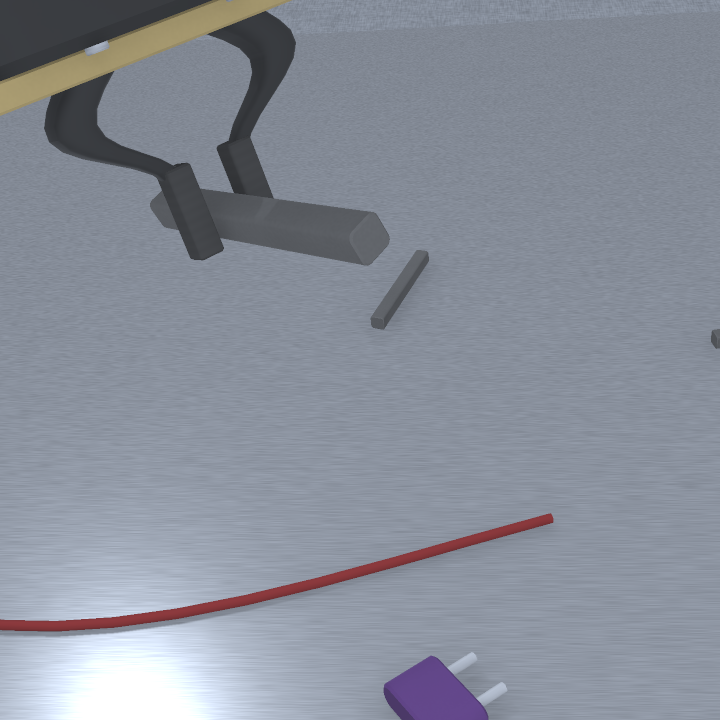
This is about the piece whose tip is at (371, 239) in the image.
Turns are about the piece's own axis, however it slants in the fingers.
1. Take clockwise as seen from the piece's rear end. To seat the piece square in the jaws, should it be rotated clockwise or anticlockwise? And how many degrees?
Anticlockwise, 17°
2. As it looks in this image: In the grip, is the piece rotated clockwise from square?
No
